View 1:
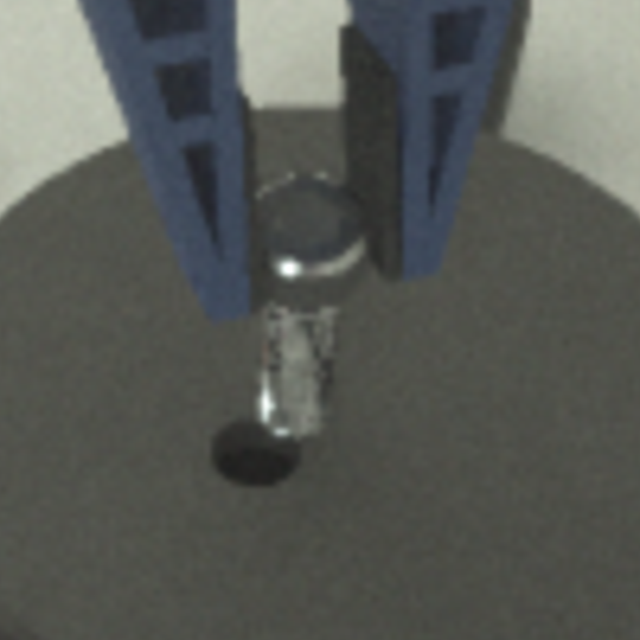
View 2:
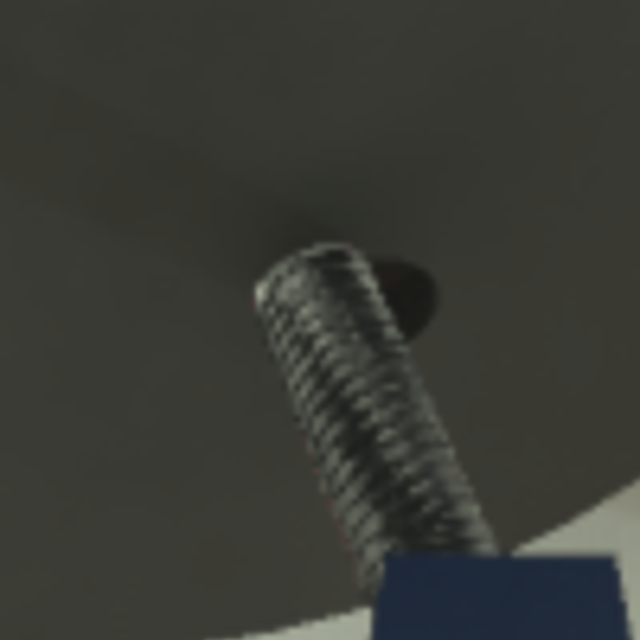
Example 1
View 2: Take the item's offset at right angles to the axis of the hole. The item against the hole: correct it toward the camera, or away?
away

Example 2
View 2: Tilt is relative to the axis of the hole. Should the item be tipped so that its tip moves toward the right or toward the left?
Its tip should move toward the right.

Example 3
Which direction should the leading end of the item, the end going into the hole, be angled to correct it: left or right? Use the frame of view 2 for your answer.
right

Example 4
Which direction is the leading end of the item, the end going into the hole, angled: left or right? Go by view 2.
left

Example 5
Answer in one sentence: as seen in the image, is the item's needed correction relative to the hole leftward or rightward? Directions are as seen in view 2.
Its needed correction is rightward.
